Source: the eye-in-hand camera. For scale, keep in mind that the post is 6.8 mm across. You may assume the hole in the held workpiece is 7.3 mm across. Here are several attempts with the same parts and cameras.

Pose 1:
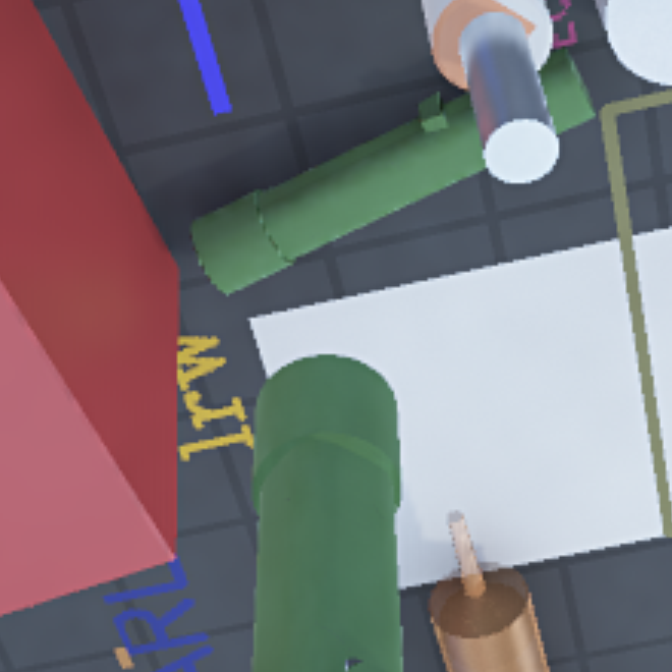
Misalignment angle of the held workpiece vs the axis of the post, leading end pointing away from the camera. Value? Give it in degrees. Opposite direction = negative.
4
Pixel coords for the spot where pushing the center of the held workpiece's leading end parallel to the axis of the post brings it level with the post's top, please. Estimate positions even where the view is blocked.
(324, 388)

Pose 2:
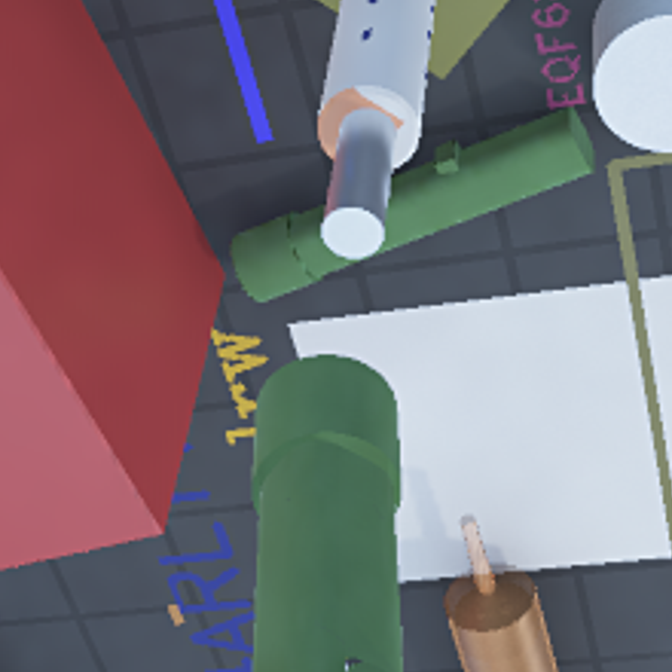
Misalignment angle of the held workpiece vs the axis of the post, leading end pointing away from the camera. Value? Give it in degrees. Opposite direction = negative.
5
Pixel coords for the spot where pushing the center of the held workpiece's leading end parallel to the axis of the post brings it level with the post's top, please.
(352, 243)

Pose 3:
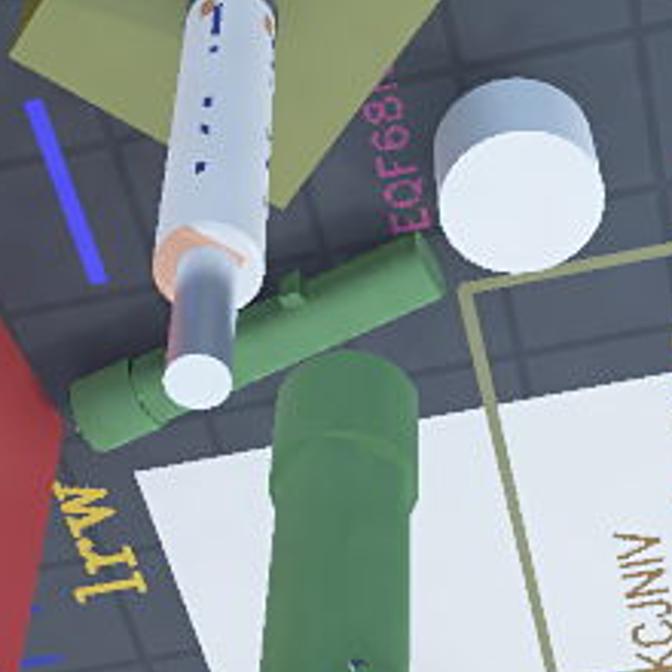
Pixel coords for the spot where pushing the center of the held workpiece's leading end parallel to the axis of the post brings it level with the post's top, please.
(347, 378)

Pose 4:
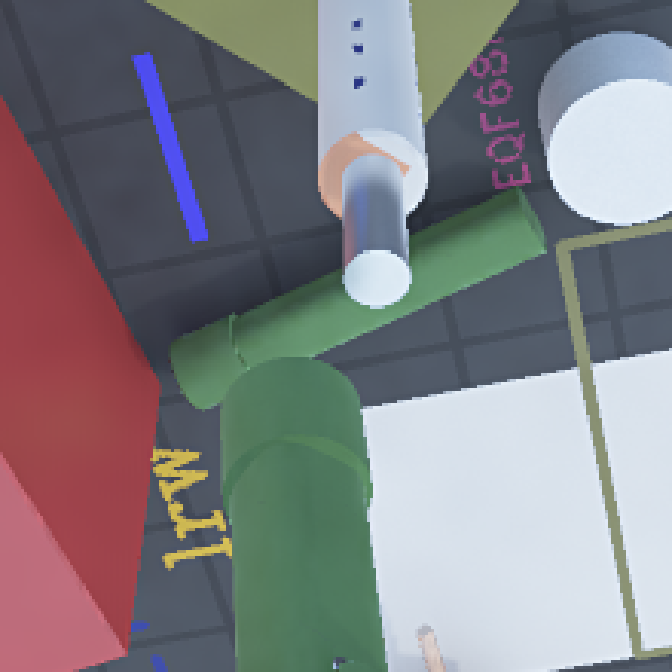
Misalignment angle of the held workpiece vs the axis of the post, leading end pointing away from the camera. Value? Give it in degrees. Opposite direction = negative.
0
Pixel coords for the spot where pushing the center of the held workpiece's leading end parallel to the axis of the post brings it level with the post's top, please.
(292, 343)

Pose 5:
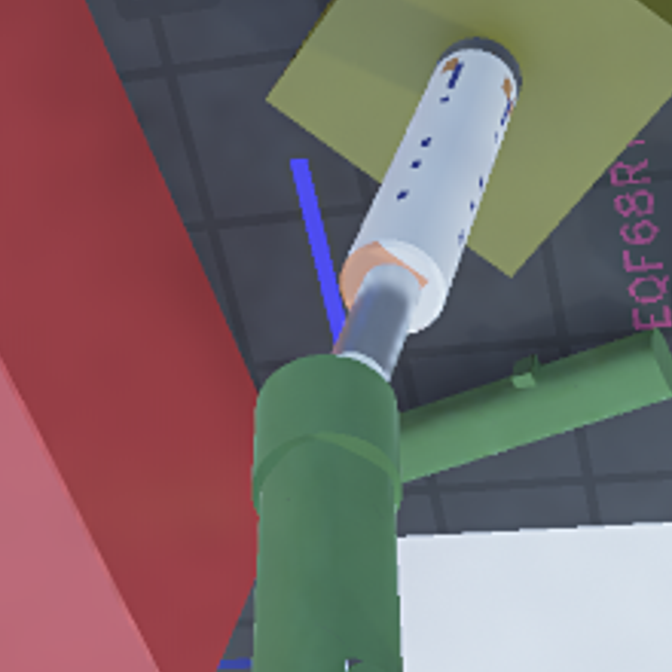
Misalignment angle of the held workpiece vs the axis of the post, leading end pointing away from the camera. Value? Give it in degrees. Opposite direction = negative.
0
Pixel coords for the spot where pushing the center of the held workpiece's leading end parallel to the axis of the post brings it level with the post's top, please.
(349, 356)

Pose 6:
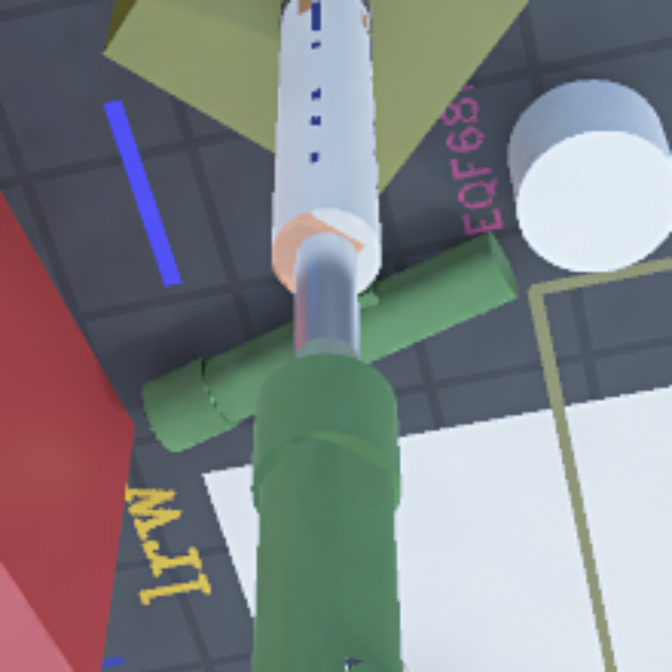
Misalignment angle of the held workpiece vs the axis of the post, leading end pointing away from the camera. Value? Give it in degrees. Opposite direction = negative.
0
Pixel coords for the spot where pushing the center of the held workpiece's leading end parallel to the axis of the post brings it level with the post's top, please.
(326, 364)

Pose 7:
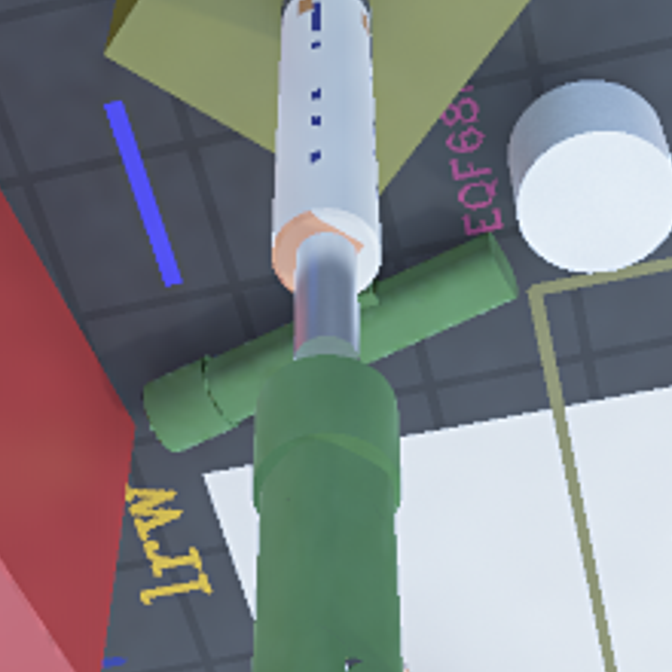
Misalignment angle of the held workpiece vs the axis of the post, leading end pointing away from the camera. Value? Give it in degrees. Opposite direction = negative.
0
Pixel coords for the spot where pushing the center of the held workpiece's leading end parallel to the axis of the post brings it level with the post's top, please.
(326, 363)

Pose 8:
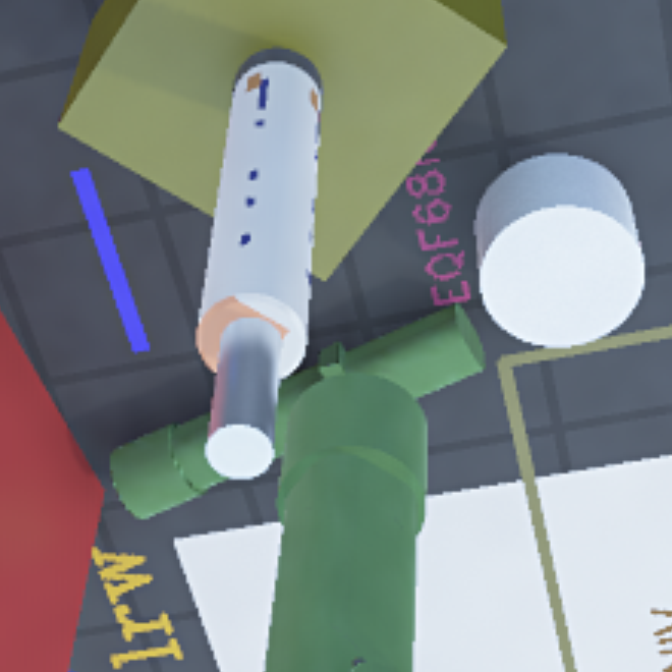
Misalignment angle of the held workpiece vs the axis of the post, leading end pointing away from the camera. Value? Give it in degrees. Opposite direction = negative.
2
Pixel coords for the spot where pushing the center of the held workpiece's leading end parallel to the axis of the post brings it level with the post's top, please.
(357, 420)
